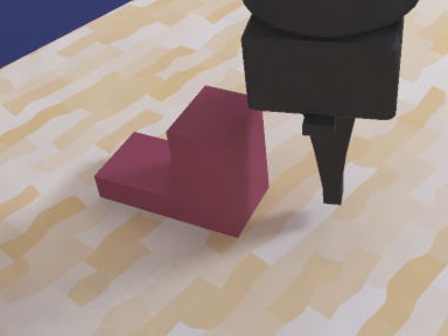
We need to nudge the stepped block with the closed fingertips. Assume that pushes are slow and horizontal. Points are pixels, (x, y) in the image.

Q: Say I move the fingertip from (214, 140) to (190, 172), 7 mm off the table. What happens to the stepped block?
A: It slides, and turns counterclockwise by about 10° (seen from above).
